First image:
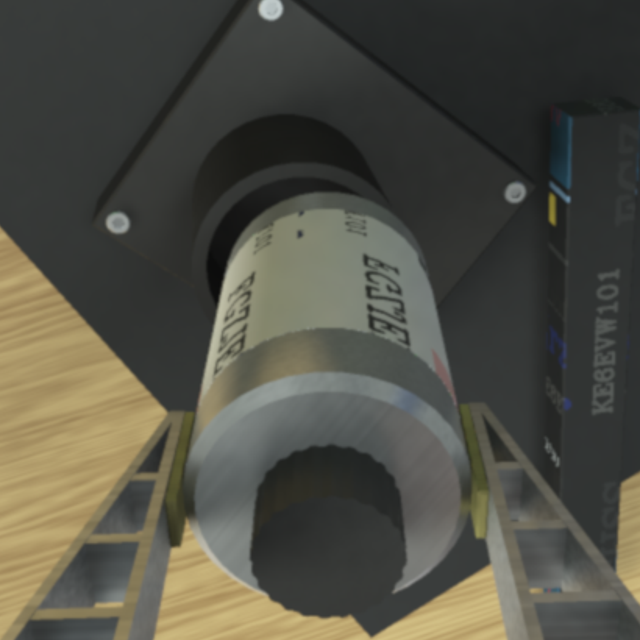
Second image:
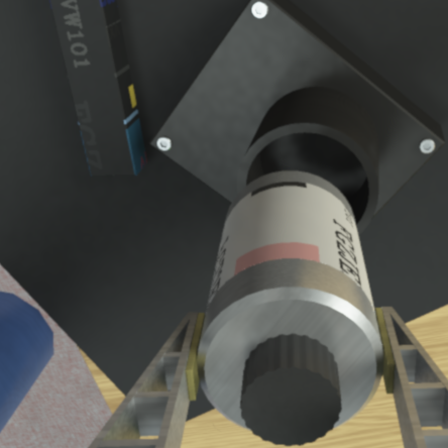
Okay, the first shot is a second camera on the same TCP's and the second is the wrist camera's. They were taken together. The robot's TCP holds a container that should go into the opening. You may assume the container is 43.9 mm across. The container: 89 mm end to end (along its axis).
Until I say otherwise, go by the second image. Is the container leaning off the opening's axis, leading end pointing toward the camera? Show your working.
Leading end at [290, 229]
50 mm back along its center line: [290, 310]
If it were straight, that would be at [268, 315]
The difference has a component of 9.8 px toward the camera
At about 3.01 px/mm, that's 9.8 / 3.01 = 3.3 mm
Its rear end leans asin(3.3 / 50) = 4° that way, so its leading end points away from the camera
Answer: no
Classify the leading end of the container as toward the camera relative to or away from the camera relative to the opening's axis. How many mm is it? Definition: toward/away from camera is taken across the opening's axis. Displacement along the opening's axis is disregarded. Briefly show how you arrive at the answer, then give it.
The second image: leading end at [290, 229], opening at [307, 191]
The first image: leading end at [327, 283], opening at [301, 267]
Let g be the gap along the axis, d the offset away from the second image's camera, and s the offset to the right in the second image
s ≈ -2.6 mm
In the second image it looks 13.8 mm out along the axis: 0.43 g + 0.9 d + 0.01 s = 13.8
In the first image it looks 4.8 mm out along the axis: 0.39 g - 0.83 d - 0.39 s = 4.8
Solving: g = 21.0 mm, d = 5.3 mm
Answer: 5.3 mm away
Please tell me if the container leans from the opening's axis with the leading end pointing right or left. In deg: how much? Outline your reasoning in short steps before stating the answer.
Leading end at [290, 229]
50 mm back along its center line: [290, 310]
If it were straight, that would be at [268, 315]
The difference has a component of 20.4 px right
At about 3.7 px/mm, that's 20.4 / 3.7 = 5.5 mm
Its rear end leans asin(5.5 / 50) = 6° that way, so its leading end points left
Answer: 6° left
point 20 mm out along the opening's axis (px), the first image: [310, 301]
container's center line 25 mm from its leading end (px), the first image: [327, 338]
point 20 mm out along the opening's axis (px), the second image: [301, 216]
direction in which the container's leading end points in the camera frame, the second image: [-0.03, -0.43, 0.90]
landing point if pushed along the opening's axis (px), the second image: [297, 202]
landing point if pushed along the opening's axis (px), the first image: [316, 248]
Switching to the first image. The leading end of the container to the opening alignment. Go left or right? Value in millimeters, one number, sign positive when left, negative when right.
4.7
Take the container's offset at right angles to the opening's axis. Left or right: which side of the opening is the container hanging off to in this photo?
right
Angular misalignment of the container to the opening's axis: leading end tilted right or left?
right
